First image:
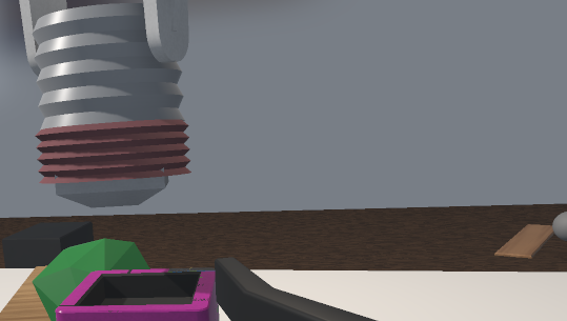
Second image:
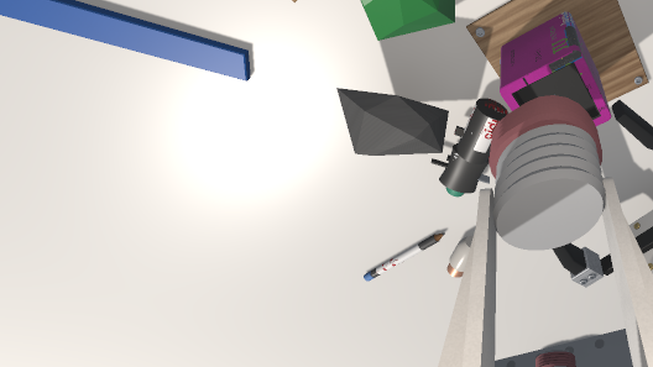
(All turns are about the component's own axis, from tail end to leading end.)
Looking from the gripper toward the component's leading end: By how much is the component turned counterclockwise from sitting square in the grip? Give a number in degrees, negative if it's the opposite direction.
30

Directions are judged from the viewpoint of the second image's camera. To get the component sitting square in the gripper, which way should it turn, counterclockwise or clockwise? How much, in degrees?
clockwise, 30°

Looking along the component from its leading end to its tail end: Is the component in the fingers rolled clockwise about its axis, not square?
yes

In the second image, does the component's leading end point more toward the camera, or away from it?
away
